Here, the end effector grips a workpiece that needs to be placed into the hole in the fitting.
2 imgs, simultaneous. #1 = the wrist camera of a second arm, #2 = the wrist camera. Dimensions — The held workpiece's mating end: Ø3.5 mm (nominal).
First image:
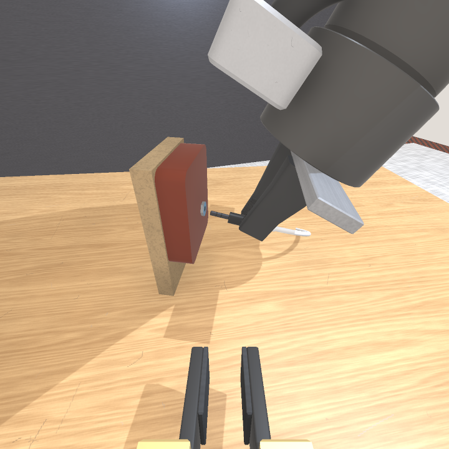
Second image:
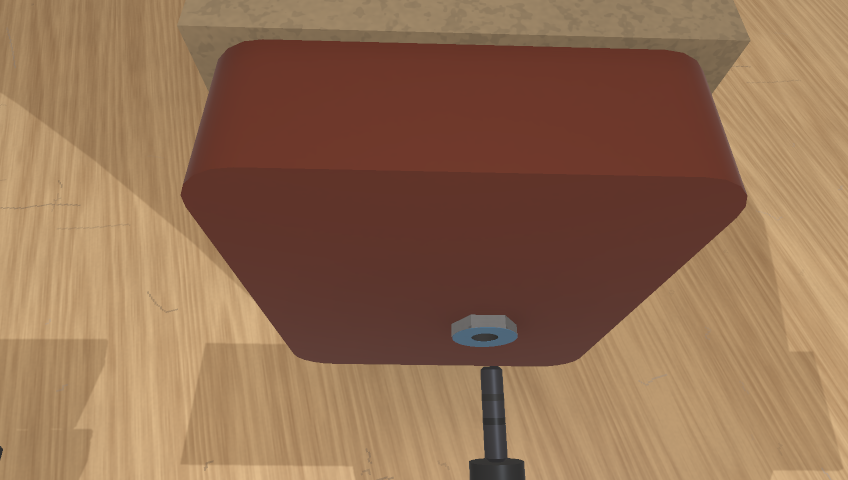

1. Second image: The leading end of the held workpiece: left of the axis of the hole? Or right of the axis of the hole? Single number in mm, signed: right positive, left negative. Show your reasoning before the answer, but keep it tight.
Tip at (491, 366), hole at (484, 337)
Gap along the axis ≈ 3.6 mm
Pushed straight in, it lands at (489, 344)
Its miss has a component of 4.7 px right
Scale that way ≈ 6.29 px/mm
Offset = 4.7 / 6.29 = 0.7 mm
Answer: 0.7
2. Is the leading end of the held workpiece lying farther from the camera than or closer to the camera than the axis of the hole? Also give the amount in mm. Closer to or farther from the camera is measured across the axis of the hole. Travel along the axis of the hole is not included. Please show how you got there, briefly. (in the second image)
The second image: tip at (491, 366), hole at (484, 337)
The first image: tip at (210, 212), hole at (204, 208)
Let g be the gap along the axis, d the offset away from the second image's camera, and s the offset to the right in the second image
s ≈ 0.7 mm
In the second image it looks 4.6 mm out along the axis: 0.96 g + 0.3 d = 4.6
In the first image it looks 2.5 mm across the axis (down is positive): 0.75 d - 0.66 s = 2.5
Solving: g = 3.6 mm, d = 3.9 mm
Answer: 3.9 mm farther
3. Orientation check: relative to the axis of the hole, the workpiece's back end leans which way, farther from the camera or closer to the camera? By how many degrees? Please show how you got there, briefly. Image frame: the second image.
If it were straight, the workpiece would be seen about 76° from end-on
It's seen about 88° from end-on
Its back end leans 88 - 76 = 12° farther from the camera, so its tip points closer to the camera
Answer: 12° farther
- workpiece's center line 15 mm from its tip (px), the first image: (230, 217)
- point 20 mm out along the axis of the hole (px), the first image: (232, 211)
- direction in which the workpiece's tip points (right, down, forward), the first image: [-0.97, -0.24, -0.05]
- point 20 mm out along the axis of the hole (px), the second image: (492, 478)
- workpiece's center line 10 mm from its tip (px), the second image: (494, 433)
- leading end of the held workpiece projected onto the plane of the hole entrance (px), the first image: (205, 212)
